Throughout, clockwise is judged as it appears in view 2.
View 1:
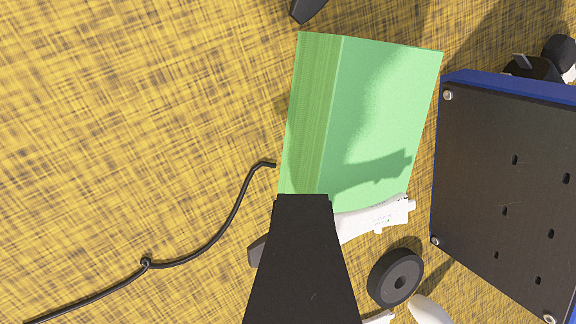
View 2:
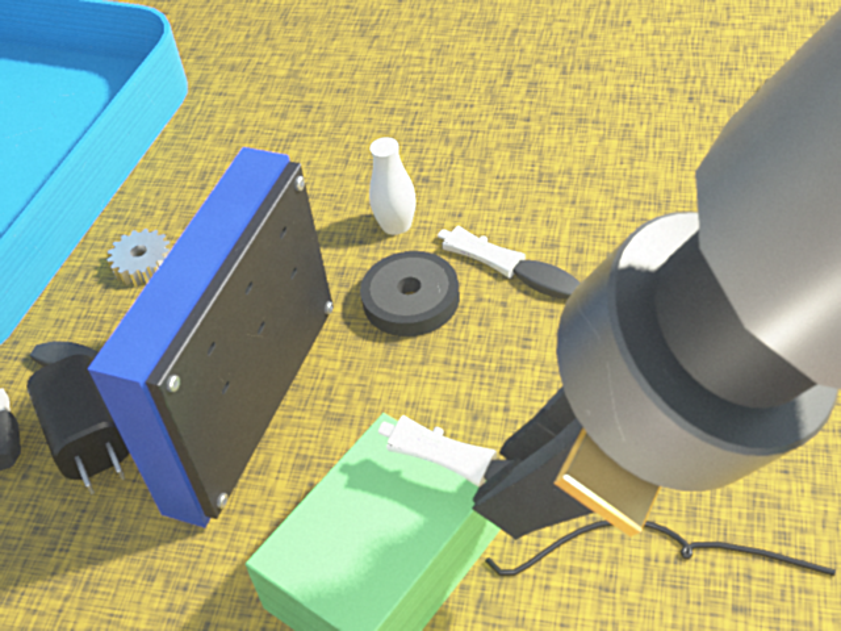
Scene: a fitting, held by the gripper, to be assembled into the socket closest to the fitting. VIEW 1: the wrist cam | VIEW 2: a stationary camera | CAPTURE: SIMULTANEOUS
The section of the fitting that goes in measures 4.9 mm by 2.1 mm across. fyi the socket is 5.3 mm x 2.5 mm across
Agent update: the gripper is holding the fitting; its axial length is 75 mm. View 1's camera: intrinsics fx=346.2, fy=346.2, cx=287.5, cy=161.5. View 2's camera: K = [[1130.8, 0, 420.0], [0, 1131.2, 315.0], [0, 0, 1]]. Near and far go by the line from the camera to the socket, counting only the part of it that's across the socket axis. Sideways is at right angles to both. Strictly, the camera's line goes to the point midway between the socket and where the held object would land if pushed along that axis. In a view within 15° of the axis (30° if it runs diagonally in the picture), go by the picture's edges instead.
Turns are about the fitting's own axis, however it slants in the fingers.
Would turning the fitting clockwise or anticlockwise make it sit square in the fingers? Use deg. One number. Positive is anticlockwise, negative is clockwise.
-11
